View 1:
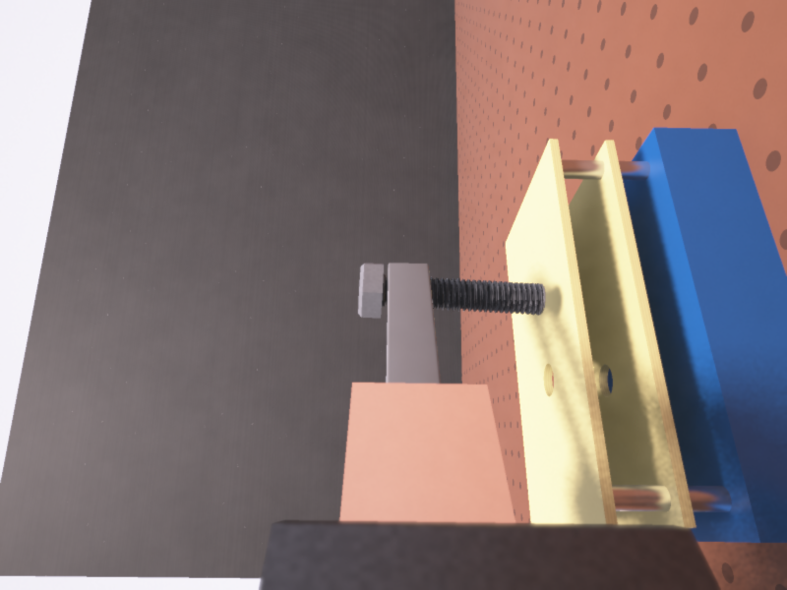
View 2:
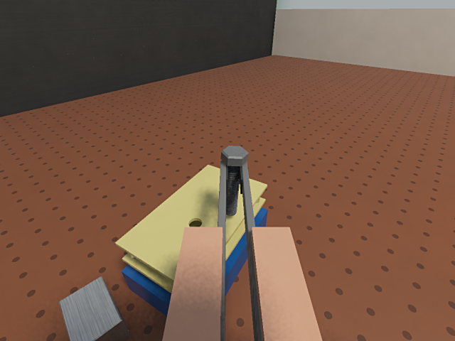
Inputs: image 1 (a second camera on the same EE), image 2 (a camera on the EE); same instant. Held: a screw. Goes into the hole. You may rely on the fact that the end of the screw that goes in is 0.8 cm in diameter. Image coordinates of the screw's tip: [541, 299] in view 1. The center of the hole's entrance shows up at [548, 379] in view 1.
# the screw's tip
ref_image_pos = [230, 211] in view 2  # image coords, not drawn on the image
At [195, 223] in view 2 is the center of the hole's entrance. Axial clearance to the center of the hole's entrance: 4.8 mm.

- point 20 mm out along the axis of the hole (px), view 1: [471, 378]
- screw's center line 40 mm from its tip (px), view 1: [375, 290]
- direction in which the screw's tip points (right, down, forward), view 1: [1.00, 0.06, 0.04]
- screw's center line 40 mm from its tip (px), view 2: [234, 157]
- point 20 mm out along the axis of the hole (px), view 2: [192, 198]
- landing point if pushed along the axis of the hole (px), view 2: [230, 217]
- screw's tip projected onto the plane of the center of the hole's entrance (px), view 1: [560, 299]
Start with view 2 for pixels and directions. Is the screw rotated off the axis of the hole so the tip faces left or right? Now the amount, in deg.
left, 3°
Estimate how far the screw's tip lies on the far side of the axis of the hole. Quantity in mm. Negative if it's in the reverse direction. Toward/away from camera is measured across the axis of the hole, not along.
3
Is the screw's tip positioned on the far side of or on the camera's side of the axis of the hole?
far side
